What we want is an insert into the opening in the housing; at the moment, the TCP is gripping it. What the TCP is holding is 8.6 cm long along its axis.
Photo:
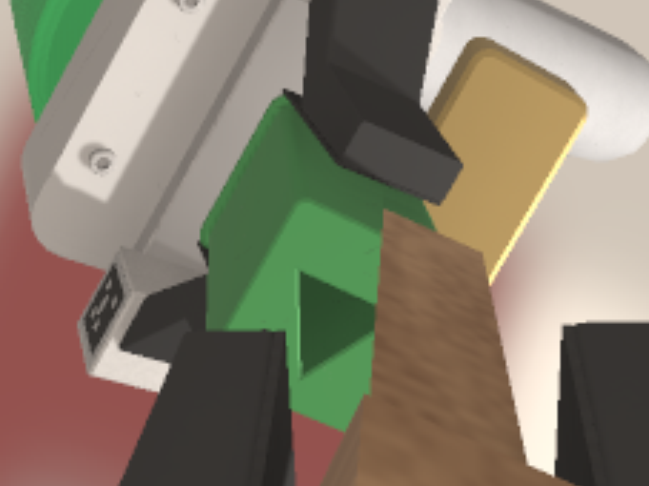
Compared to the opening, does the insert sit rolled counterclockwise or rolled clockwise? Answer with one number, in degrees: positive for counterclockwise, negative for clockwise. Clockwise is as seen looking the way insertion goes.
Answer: 4

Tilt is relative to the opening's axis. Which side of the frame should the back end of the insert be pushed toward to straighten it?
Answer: Right

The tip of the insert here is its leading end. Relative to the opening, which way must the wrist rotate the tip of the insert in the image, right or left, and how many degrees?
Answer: Left, 7 degrees

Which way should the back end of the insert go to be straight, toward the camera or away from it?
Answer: Away from the camera, by 8°.

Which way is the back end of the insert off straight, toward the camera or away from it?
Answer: Toward the camera, by 8°.

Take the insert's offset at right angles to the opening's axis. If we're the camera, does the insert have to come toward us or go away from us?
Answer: away from us

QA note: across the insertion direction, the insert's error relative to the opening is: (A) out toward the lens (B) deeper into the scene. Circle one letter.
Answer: A

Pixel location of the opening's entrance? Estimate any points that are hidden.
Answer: (333, 322)

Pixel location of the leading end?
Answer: (420, 257)

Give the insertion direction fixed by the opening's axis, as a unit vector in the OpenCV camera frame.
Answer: [-0.19, -0.20, 0.96]

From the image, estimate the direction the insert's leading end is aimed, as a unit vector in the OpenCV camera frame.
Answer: [-0.03, -0.11, 0.99]

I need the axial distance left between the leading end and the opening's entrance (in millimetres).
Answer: 14.3

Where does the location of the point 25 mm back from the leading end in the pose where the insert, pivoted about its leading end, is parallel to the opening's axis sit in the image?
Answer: (464, 363)

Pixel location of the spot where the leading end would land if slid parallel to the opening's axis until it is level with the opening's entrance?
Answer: (401, 212)

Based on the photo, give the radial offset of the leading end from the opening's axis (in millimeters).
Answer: 16.9
